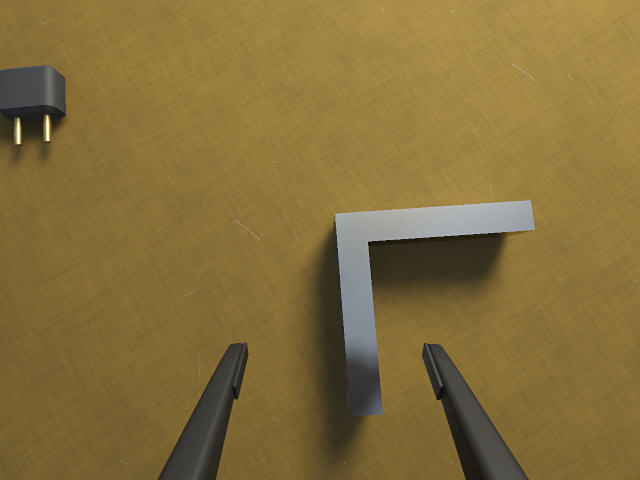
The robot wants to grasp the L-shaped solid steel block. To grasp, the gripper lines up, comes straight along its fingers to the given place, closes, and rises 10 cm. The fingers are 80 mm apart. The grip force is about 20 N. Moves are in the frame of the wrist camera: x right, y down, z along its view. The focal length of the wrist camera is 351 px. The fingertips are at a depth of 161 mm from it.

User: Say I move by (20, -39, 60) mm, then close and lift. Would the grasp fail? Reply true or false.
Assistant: false

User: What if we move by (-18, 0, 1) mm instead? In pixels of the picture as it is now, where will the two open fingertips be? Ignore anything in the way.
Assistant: (209, 347) and (383, 348)

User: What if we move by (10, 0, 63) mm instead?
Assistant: (284, 317) and (409, 318)

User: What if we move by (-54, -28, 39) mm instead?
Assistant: (166, 278) and (307, 279)

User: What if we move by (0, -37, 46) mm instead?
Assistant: (263, 261) and (399, 261)
